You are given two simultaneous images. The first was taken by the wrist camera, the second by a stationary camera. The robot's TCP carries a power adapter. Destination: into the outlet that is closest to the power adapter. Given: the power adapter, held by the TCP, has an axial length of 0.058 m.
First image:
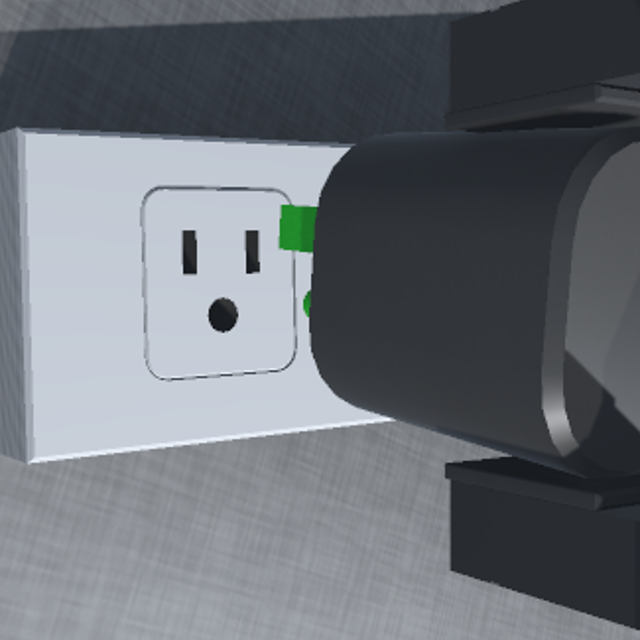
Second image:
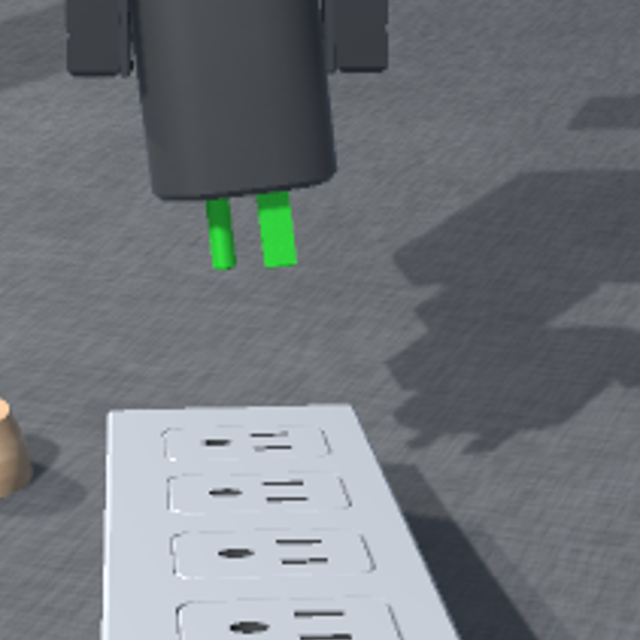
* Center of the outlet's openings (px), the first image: [222, 281]
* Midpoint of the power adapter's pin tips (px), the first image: [316, 263]
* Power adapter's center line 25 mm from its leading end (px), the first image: [431, 278]
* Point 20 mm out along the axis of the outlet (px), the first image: [285, 280]
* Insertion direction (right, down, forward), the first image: [-0.53, 0.00, 0.85]
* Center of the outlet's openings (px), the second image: [245, 441]
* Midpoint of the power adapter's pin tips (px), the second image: [254, 265]
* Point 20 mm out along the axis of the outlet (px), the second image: [244, 343]
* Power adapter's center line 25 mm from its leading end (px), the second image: [239, 139]
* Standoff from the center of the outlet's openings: 35 mm
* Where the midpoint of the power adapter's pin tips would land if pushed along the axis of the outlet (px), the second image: [257, 437]
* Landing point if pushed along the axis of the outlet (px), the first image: [200, 267]

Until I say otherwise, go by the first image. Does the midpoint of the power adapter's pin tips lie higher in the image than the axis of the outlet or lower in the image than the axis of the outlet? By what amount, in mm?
Higher, 2 mm

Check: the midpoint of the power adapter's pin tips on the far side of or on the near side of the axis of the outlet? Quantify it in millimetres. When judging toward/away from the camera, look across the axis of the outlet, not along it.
Near side, 4 mm

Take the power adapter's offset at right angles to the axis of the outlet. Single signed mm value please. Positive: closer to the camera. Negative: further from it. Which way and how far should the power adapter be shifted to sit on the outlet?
-4

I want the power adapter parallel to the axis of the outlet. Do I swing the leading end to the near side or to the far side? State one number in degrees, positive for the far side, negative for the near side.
0.6

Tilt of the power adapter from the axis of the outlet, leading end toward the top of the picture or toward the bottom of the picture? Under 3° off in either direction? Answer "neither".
Up

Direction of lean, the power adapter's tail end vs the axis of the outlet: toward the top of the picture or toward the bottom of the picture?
Down

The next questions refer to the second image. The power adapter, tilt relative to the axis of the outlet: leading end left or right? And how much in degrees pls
Right, 5.8°

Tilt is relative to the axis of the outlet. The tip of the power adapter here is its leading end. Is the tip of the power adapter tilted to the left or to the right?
The tip is tilted to the right.
